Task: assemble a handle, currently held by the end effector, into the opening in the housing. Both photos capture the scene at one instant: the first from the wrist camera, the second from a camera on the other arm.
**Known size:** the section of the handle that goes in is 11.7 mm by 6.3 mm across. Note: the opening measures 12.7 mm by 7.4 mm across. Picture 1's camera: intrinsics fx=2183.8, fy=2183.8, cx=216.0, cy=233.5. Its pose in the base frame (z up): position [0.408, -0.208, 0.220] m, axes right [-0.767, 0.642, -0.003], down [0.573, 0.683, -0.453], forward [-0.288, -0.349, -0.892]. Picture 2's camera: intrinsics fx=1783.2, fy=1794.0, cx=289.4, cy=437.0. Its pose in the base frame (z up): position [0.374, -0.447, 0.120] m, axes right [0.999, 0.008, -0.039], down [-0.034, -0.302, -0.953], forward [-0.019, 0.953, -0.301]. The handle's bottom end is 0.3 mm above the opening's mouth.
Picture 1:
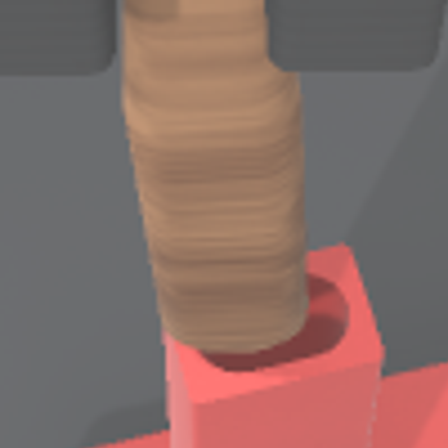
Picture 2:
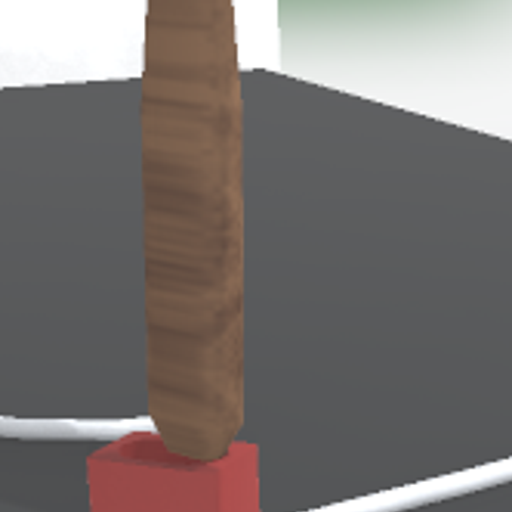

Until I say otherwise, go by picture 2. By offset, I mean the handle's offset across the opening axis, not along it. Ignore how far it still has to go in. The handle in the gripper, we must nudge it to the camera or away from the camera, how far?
Away from the camera, 1.5 mm.

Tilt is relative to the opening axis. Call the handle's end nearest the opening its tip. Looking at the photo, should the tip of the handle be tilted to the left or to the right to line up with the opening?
To the right.

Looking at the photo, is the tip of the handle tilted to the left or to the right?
To the left.
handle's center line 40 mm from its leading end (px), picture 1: [209, 75]
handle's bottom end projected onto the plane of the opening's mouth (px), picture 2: [196, 454]
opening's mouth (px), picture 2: [172, 451]

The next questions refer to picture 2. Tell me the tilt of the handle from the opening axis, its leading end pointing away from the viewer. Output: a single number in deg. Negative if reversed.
1

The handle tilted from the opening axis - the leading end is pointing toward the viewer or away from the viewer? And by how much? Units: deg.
away, 1°
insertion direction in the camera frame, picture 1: [0.00, 0.45, 0.89]
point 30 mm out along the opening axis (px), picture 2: [155, 175]

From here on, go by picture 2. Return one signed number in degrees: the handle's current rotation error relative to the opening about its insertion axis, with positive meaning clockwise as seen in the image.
13
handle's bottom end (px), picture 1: [236, 329]

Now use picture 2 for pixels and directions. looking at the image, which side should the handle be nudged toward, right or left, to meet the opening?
left

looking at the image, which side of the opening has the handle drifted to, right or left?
right
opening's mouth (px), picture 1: [271, 322]
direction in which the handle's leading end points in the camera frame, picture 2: [0.00, 0.95, 0.32]
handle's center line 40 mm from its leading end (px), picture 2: [190, 75]
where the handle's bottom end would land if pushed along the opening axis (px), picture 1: [236, 331]
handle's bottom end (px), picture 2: [195, 451]

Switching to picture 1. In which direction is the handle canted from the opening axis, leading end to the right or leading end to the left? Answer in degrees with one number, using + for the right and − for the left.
3
